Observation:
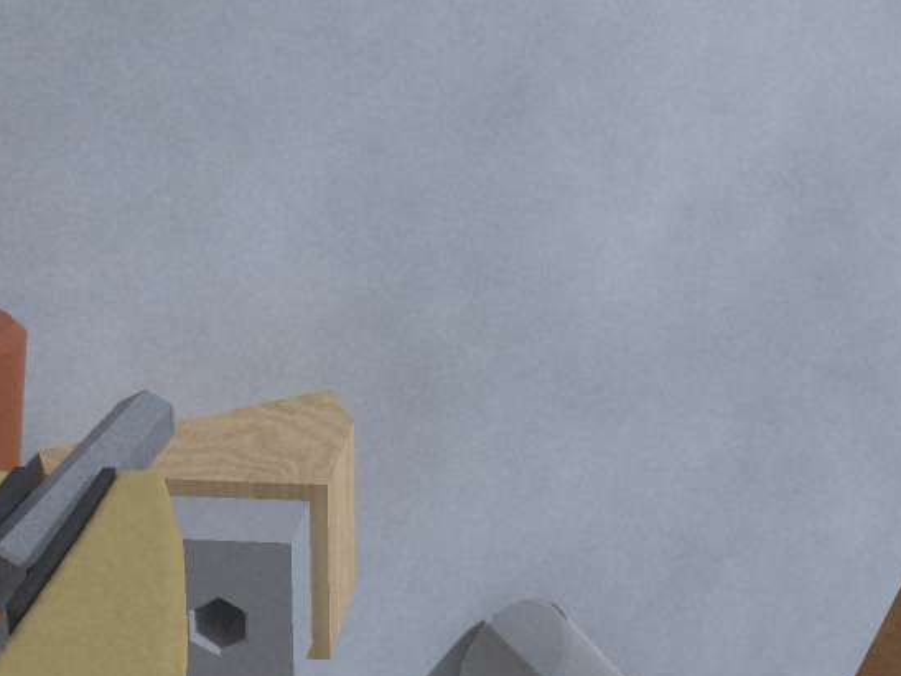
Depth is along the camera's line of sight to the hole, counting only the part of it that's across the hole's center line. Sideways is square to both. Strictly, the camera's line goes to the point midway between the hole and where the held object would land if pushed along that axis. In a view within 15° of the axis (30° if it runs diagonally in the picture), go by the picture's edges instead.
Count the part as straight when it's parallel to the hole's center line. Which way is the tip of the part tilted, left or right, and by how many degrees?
Right, 4 degrees
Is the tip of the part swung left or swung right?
It's swung right.
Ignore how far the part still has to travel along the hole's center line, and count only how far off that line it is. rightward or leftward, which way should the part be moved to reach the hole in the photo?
rightward
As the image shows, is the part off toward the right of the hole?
No
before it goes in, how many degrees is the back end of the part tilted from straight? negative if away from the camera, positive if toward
-3°
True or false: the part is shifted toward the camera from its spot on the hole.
True
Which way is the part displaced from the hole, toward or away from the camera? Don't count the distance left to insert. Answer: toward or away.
toward
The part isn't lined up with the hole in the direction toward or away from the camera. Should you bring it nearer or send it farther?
Farther
